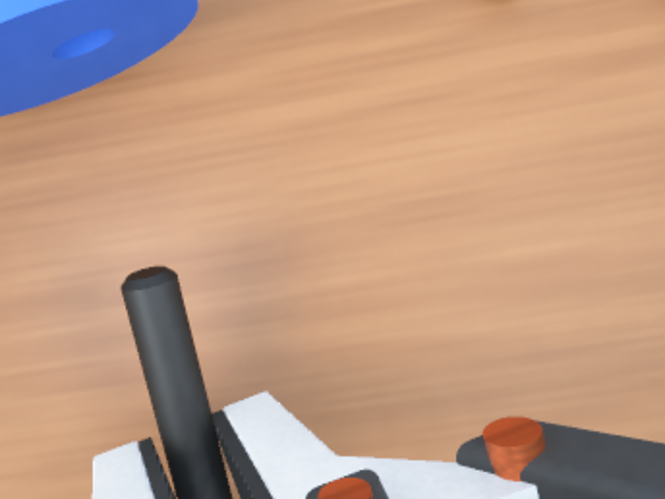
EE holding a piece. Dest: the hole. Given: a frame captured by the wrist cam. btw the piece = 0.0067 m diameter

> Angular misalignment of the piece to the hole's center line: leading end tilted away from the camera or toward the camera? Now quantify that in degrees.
toward, 13 degrees
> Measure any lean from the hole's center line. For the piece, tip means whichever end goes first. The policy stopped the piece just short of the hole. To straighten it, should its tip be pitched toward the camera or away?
Its tip should be pitched away from the camera.
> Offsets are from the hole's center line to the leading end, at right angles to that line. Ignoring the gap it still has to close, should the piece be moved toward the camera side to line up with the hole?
Yes
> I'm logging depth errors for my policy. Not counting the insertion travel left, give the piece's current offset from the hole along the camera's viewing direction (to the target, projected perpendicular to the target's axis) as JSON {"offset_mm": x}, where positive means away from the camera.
{"offset_mm": 5.7}
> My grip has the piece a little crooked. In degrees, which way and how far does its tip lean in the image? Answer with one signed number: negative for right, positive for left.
-4°
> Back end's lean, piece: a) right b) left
b
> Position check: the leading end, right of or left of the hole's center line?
left
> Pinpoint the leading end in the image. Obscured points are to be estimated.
(146, 272)
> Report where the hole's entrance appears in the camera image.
(83, 44)
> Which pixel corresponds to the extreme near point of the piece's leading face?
(147, 277)
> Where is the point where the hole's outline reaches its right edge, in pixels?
(115, 32)
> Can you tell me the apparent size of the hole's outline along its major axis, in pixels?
67 px
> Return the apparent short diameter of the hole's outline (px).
19 px
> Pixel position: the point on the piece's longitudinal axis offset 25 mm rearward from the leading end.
(195, 463)
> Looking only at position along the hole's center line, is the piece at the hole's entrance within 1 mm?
no
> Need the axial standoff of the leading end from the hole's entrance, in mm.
25.6 mm
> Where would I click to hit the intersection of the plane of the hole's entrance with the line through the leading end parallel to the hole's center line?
(76, 62)
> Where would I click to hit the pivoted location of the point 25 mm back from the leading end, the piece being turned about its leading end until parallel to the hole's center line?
(215, 477)
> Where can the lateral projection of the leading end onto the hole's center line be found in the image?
(158, 269)
